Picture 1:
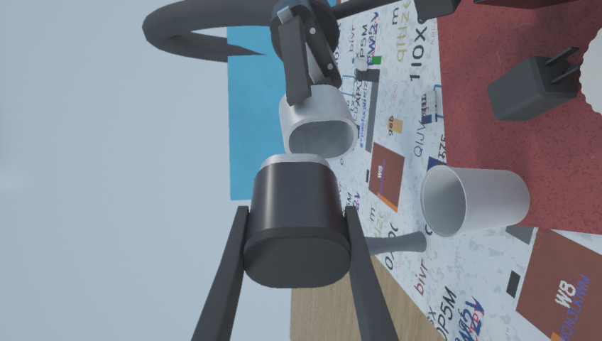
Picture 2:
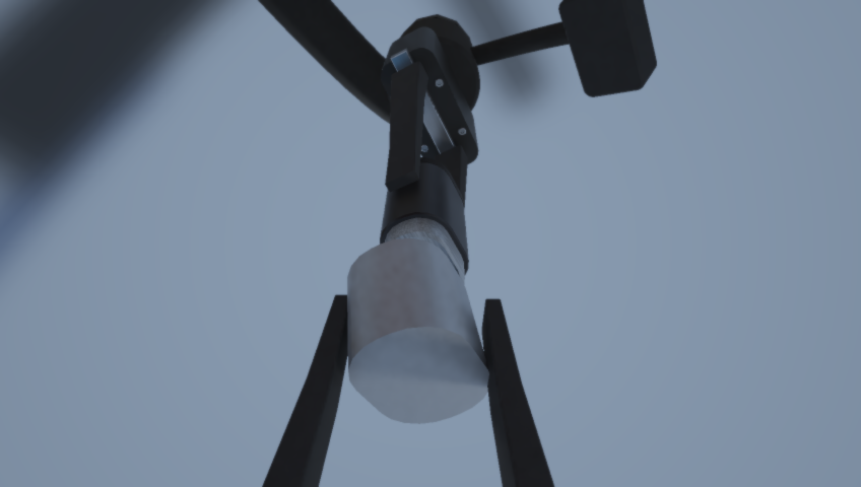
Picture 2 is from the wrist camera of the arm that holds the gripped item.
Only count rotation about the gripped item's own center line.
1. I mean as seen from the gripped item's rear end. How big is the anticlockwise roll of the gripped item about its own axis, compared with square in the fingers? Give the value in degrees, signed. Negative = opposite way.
27

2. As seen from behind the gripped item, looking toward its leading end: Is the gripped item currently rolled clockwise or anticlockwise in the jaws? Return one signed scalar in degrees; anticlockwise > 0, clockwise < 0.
27

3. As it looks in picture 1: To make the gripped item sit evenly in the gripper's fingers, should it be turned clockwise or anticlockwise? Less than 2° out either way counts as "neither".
Anticlockwise

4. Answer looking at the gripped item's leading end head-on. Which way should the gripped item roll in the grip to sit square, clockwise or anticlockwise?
Anticlockwise
